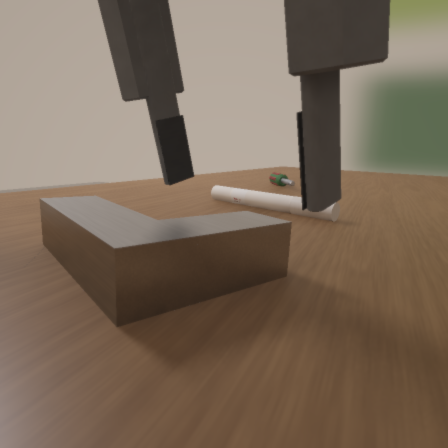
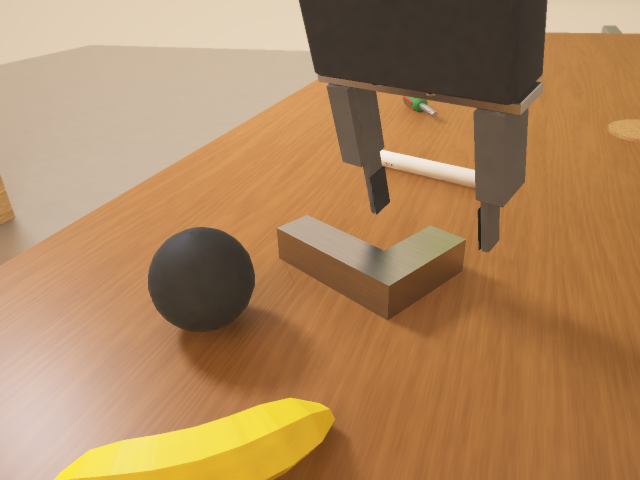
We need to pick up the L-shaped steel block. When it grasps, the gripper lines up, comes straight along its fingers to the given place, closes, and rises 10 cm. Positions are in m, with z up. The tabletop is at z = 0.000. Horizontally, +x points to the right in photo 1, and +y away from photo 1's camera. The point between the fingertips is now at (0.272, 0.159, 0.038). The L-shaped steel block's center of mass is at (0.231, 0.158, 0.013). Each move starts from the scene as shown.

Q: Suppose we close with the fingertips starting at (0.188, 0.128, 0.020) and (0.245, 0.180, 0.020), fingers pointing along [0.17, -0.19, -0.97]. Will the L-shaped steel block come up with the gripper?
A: Yes

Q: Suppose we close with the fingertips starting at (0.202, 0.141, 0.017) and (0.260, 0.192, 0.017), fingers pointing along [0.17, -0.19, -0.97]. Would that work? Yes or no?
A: Yes

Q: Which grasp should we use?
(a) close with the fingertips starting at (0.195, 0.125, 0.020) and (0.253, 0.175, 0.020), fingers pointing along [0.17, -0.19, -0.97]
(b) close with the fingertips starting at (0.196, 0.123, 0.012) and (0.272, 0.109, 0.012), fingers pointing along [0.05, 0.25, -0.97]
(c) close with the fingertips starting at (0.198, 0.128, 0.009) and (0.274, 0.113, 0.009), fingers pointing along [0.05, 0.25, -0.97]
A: (a)

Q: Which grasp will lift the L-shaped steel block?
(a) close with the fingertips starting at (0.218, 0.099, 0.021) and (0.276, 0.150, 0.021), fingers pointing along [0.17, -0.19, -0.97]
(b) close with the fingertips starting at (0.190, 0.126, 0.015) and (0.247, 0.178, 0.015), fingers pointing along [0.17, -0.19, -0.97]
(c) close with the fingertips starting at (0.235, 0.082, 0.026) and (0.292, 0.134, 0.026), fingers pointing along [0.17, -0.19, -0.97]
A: (b)

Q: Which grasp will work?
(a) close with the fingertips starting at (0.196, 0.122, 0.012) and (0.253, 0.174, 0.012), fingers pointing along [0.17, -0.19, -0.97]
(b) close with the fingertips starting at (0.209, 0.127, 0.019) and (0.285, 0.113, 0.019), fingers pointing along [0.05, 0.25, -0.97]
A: (a)

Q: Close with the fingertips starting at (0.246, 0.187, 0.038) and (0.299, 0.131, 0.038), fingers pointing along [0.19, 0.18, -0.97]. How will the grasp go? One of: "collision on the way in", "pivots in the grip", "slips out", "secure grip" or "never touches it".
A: never touches it

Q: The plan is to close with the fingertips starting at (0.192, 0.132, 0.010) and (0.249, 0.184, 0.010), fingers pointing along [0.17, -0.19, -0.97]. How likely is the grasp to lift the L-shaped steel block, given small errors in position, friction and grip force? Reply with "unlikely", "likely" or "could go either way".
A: likely

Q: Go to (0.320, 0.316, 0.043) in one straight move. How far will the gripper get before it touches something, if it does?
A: All the way

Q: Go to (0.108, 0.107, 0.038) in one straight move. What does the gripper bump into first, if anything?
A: The ball
